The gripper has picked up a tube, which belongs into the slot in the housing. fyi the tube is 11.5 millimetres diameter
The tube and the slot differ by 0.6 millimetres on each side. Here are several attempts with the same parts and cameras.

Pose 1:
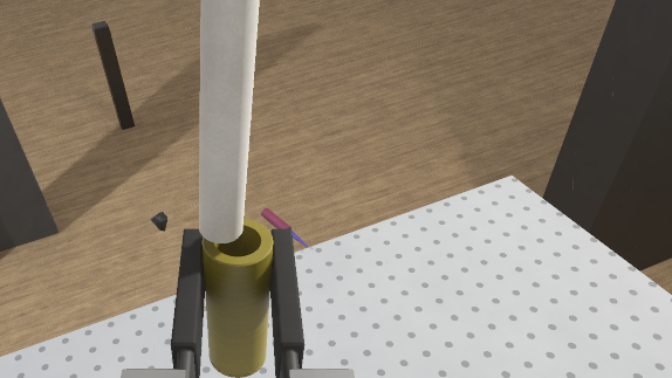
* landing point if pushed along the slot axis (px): (220, 240)
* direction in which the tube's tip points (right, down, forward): [-0.05, 0.75, 0.66]
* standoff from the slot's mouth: 3.1 mm

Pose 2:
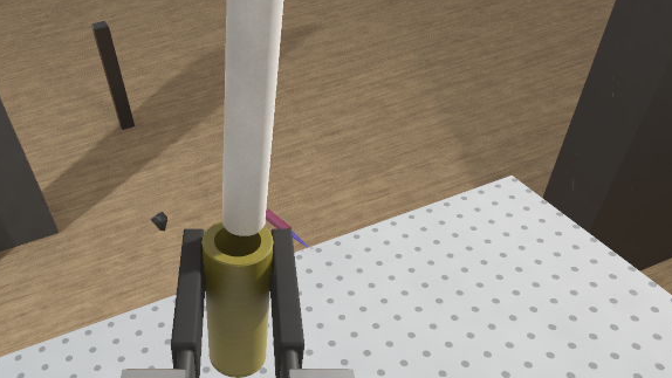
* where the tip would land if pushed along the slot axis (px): (243, 230)
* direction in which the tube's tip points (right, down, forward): [-0.04, 0.75, 0.66]
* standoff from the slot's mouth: 2.4 mm

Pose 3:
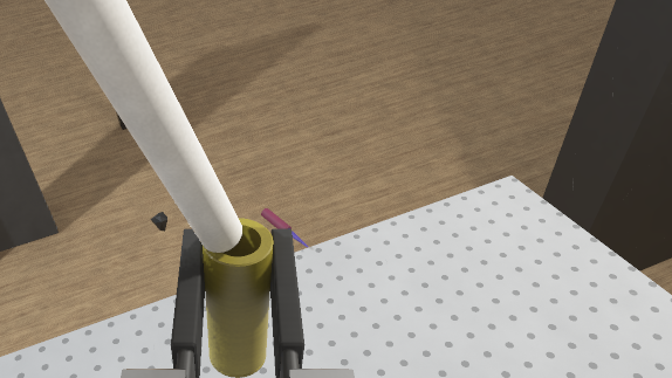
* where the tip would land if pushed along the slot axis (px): (222, 241)
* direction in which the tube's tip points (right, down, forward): [0.30, 0.50, 0.81]
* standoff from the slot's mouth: 2.0 mm

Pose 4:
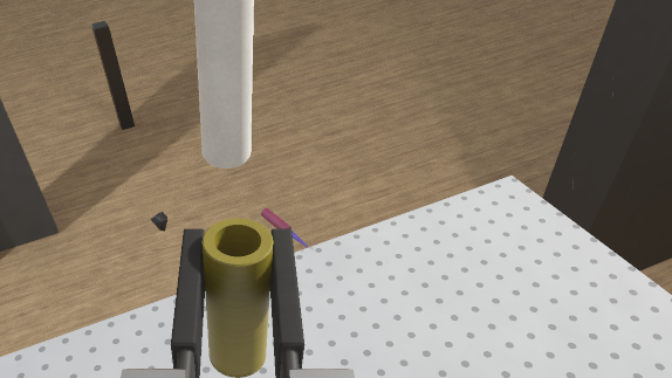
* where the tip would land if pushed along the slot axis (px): (227, 233)
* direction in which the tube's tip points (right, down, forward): [0.00, 0.69, 0.72]
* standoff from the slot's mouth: 24.7 mm

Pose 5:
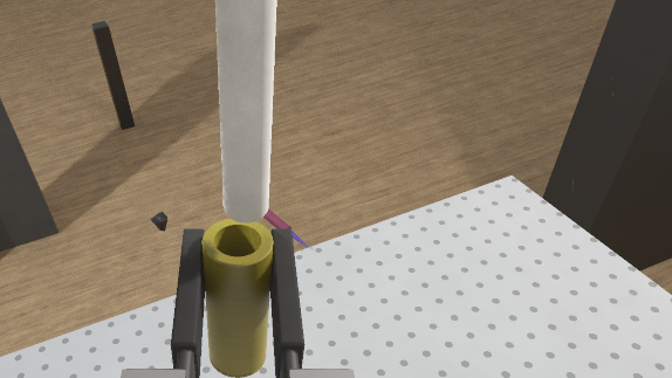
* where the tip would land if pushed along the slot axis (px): (245, 237)
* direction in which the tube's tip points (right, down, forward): [0.01, 0.67, 0.74]
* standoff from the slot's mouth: 9.6 mm

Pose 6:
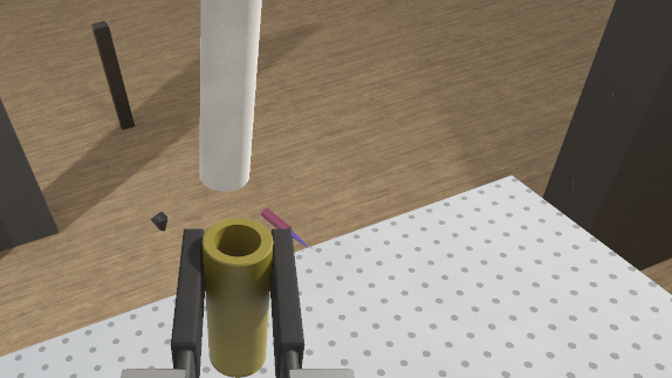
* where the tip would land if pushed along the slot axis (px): (225, 250)
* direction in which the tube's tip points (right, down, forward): [-0.05, 0.78, 0.63]
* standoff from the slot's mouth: 22.5 mm
